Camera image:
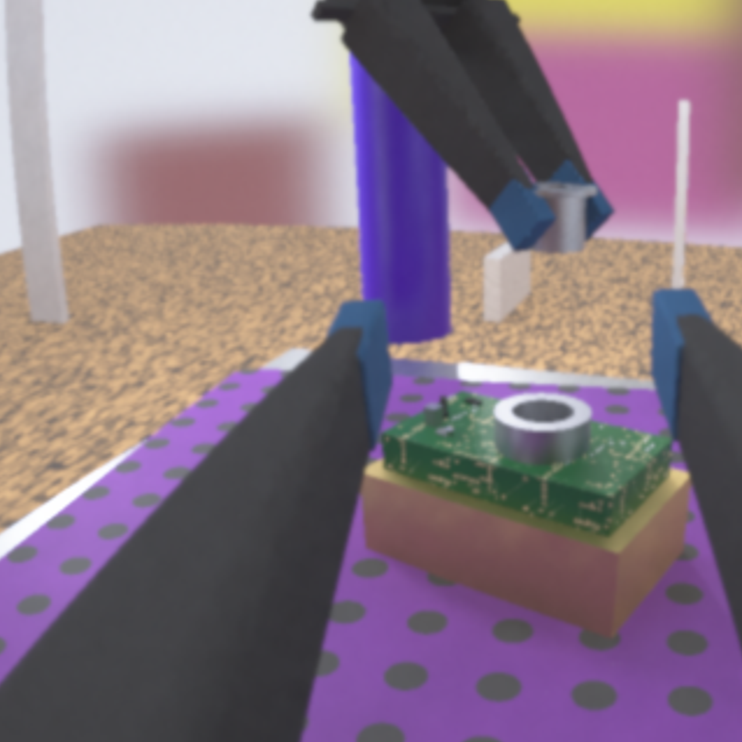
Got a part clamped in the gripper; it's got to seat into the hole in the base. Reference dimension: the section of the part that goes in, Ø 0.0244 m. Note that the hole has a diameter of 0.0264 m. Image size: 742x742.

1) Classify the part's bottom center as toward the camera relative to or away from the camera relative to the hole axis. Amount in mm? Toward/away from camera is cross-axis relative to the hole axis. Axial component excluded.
Can't tell exactly from this view: probably between 6.0 mm toward and 5.0 mm away. I'd look again from closer, or from another side.
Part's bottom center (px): (553, 247)
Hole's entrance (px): (542, 410)
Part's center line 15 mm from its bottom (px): (553, 209)
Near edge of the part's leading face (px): (553, 253)
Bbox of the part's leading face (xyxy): [522, 242, 584, 253]
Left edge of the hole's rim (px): (511, 410)
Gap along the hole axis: 67.7 mm
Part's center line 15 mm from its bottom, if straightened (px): (553, 209)
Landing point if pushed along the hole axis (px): (550, 409)
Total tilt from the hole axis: 1°
